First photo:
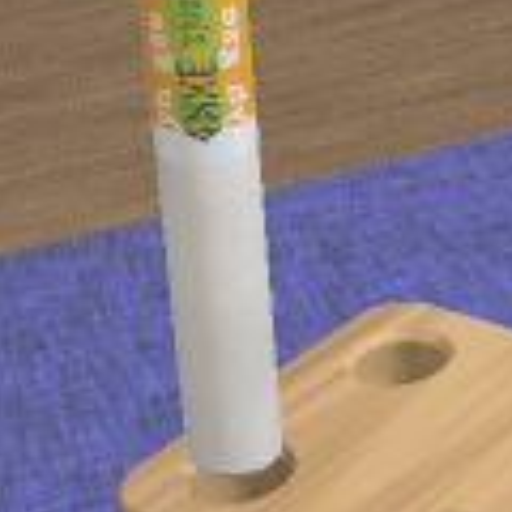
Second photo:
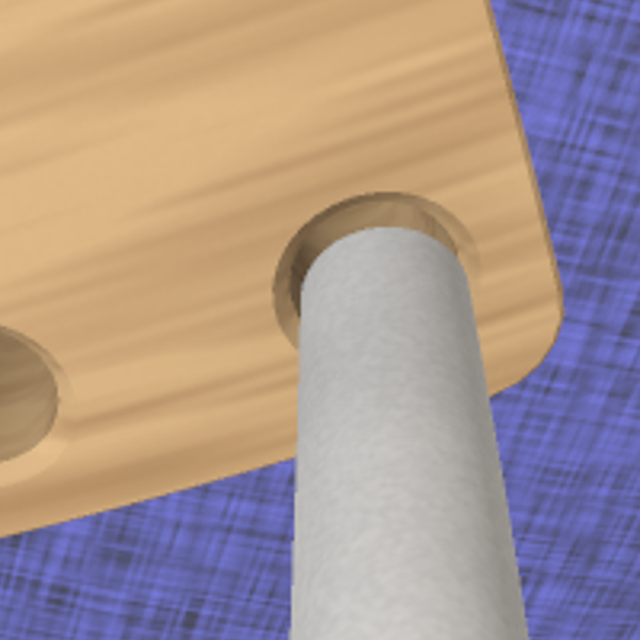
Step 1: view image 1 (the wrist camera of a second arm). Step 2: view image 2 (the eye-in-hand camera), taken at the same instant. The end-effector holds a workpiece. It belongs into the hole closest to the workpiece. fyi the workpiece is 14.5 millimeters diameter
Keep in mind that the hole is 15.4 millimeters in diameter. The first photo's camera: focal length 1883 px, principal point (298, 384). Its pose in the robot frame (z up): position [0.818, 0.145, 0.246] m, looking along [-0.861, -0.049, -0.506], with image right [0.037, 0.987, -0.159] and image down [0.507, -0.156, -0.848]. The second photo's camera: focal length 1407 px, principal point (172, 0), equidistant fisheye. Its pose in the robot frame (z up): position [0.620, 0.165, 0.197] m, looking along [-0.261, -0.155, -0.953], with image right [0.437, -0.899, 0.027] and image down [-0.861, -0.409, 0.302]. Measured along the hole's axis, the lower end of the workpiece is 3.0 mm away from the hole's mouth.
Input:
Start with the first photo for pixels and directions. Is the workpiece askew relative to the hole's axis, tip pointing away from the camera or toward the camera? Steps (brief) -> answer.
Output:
If it were straight, the workpiece would be seen about 58° from end-on
It's seen about 62° from end-on
Its rear end leans 62 - 58 = 4° away from the camera, so its tip points toward the camera
So: toward
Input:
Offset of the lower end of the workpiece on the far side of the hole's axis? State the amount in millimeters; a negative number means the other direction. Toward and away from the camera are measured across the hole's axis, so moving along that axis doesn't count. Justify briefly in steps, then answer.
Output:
The first photo: tip at (235, 456), hole at (236, 470)
The second photo: tip at (385, 295), hole at (378, 287)
Let g be the gap along the axis, d the offset away from the first photo's camera, and s the offset to the right in the first photo
s ≈ 0.3 mm
In the first photo it looks 2.0 mm out along the axis: 0.84 g + 0.54 d = 2.0
In the second photo it looks 0.3 mm across the axis (right is positive): -0.63 d - 0.78 s = 0.3
Solving: g = 2.9 mm, d = -0.8 mm
So: -0.8
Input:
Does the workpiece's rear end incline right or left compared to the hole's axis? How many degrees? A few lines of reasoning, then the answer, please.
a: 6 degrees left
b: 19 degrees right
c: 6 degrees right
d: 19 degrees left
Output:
Tip at (235, 456)
50 mm back along its center line: (206, 144)
If it were straight, that would be at (172, 158)
The difference has a component of 36.8 px right
At about 7.15 px/mm, that's 36.8 / 7.15 = 5.1 mm
Its rear end leans asin(5.1 / 50) = 6° that way, so its tip points left
So: c
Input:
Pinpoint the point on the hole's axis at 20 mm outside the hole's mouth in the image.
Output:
(212, 359)
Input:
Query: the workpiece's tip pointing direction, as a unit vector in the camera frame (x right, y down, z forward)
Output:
[0.07, 0.90, 0.44]
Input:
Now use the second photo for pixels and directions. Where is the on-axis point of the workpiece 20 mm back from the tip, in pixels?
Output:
(395, 433)
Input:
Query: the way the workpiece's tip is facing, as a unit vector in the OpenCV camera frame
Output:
[0.09, -0.33, 0.94]
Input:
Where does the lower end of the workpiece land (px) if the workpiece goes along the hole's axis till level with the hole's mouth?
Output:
(379, 278)
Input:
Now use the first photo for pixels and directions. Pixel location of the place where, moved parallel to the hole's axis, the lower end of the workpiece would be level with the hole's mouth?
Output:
(238, 472)
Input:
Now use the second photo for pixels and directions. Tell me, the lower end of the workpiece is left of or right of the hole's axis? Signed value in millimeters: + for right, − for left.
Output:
0.3
